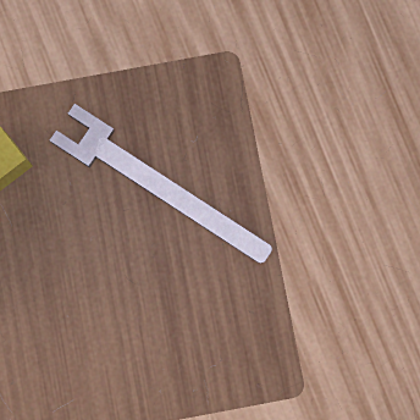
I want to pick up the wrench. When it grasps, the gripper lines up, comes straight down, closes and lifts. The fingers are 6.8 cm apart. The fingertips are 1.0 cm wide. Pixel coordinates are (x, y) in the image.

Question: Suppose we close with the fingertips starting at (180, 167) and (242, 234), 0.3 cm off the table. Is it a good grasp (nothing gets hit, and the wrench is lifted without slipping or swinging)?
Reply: No.
